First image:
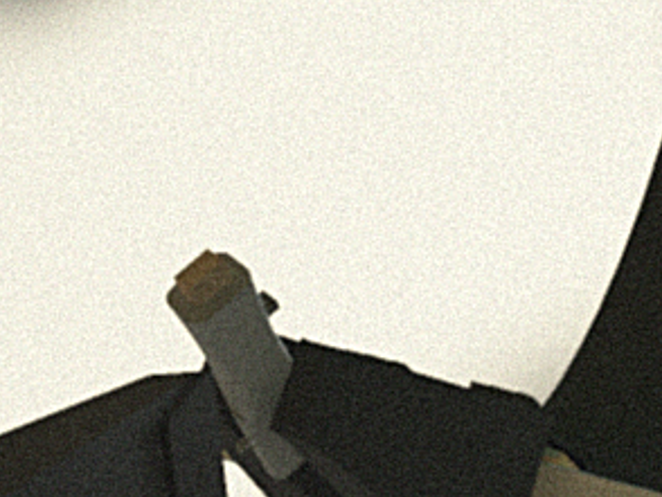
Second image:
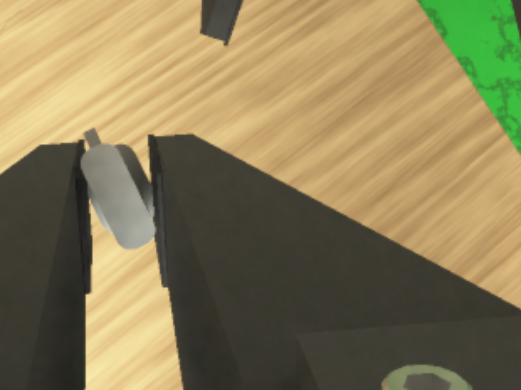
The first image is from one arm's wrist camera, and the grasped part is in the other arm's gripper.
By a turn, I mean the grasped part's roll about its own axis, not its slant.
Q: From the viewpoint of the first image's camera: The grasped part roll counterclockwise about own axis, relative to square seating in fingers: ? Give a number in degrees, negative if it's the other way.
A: -22
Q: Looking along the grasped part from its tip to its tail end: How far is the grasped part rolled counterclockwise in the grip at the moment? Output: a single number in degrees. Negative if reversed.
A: -22
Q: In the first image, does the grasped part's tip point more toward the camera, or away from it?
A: Toward
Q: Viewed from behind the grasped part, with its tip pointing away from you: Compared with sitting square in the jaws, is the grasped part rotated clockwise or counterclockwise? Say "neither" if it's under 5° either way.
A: Counterclockwise
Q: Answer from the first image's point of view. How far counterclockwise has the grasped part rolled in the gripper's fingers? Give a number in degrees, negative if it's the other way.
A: -22
